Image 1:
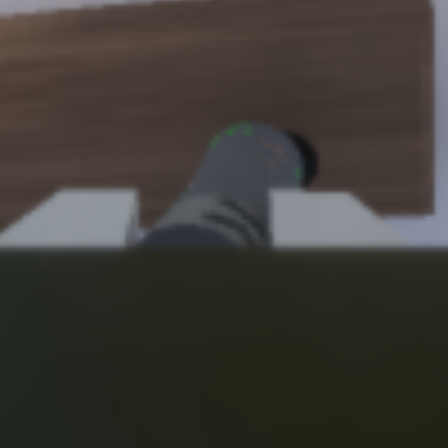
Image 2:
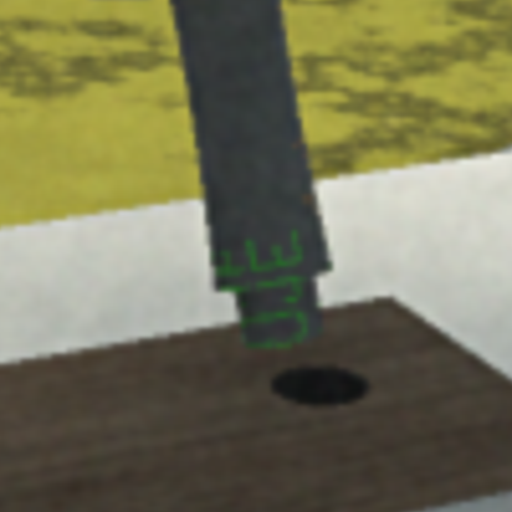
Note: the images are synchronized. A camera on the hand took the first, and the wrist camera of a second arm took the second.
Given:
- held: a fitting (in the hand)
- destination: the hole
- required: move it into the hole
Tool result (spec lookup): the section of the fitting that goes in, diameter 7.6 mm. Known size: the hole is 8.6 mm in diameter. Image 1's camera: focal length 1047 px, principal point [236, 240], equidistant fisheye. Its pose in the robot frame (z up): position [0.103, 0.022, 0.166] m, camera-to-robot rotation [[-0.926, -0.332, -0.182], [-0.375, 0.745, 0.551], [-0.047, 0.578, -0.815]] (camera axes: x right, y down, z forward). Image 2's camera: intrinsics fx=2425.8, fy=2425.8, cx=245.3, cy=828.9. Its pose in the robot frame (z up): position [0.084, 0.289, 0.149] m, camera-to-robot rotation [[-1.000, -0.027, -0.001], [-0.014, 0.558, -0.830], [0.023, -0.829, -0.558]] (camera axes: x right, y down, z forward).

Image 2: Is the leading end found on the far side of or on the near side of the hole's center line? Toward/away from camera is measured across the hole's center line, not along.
Far side
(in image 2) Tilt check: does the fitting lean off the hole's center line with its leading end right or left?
Right
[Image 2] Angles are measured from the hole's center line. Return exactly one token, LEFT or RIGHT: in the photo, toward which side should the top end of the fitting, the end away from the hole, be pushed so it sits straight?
RIGHT
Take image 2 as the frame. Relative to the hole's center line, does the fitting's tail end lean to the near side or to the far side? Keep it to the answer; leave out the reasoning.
Far side
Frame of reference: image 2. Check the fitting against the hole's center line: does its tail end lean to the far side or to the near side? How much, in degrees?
14° to the far side
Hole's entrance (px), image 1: [280, 163]
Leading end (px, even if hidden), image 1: [258, 157]
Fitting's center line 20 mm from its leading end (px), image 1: [233, 205]
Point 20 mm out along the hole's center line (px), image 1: [278, 263]
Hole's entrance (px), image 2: [320, 385]
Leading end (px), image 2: [284, 339]
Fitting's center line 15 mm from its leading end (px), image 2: [255, 172]
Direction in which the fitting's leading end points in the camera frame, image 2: [0.18, 0.93, 0.34]
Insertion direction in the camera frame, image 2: [-0.02, 0.83, 0.56]
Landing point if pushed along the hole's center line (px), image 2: [282, 377]
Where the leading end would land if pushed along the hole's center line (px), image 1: [259, 142]
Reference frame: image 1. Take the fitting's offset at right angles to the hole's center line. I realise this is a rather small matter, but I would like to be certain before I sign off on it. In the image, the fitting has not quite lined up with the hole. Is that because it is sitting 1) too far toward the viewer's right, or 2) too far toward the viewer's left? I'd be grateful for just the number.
2
